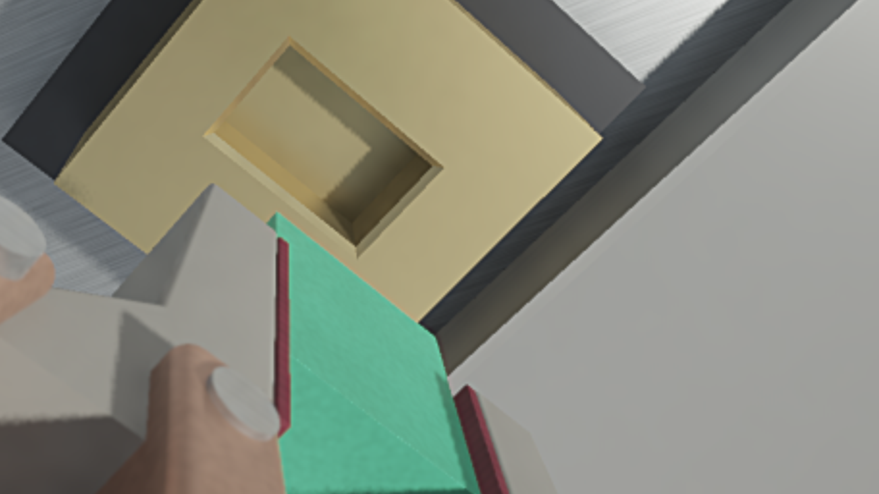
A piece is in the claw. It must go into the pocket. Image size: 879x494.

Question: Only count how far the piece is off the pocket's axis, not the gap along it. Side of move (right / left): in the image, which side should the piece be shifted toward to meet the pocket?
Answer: Right

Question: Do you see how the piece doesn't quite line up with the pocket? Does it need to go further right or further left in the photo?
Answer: It needs to go further right.

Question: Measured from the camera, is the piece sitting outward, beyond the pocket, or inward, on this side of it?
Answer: Outward
